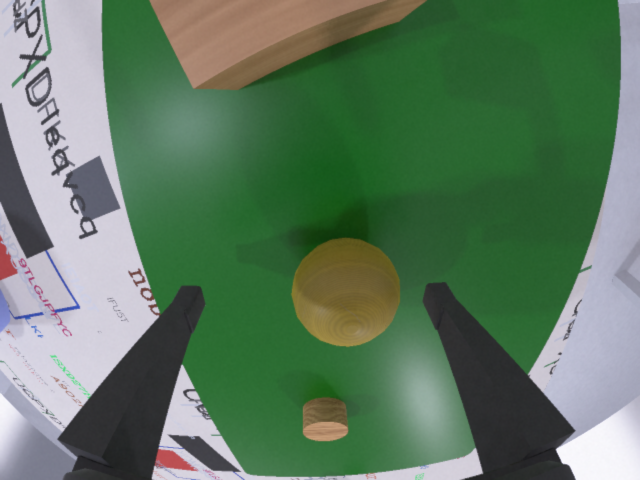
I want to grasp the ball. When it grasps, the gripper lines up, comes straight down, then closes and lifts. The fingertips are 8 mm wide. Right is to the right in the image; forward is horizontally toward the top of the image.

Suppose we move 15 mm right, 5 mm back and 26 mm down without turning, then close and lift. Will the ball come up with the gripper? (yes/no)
yes

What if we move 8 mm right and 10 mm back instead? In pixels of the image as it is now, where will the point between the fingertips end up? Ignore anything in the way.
(332, 315)

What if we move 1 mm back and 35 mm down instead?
(313, 255)
